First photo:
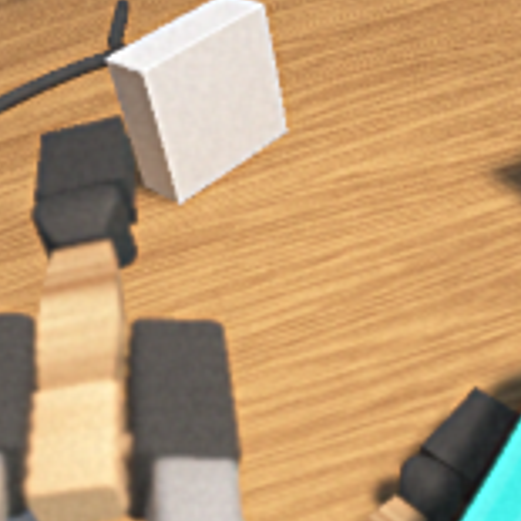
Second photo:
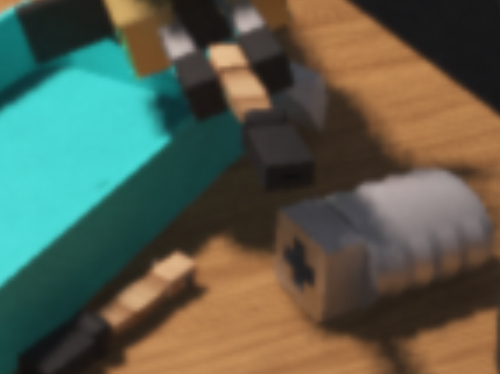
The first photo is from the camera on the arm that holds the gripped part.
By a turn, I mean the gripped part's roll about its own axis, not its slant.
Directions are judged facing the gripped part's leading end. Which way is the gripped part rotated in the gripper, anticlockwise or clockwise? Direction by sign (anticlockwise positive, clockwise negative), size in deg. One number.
-17.4

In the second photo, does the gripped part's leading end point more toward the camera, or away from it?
Toward

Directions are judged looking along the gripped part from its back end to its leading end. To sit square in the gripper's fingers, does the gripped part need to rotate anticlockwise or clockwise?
Clockwise

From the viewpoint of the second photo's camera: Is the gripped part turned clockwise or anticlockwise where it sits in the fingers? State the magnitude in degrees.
17.4 deg clockwise
